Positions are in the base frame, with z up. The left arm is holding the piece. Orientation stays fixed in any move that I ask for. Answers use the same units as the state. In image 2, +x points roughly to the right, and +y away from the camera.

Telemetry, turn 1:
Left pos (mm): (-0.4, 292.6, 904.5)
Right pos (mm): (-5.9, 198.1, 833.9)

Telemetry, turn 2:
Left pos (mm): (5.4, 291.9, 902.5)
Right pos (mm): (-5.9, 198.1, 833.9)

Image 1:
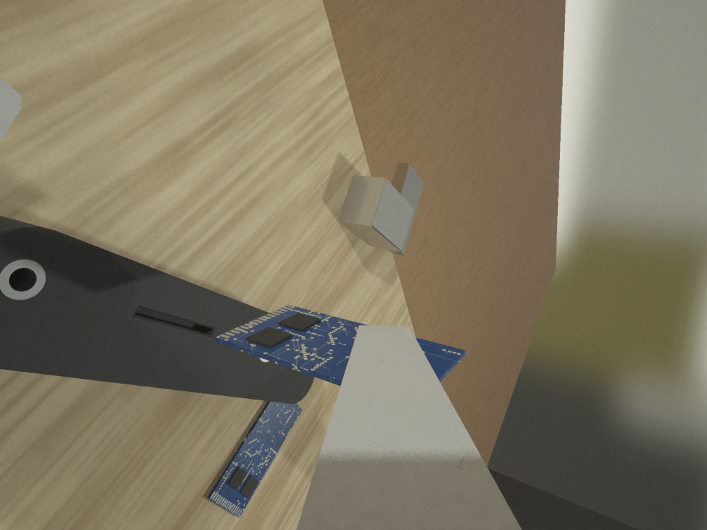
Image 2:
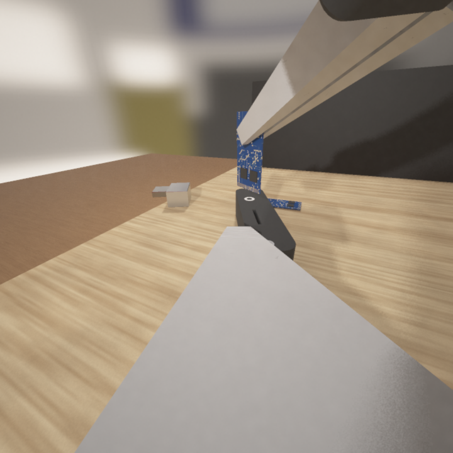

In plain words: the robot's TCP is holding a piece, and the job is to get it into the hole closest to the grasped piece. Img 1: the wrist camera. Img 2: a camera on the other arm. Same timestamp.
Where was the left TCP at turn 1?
(-0.4, 292.6, 904.5)
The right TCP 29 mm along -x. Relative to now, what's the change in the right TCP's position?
(-29.0, 0.0, 0.0)
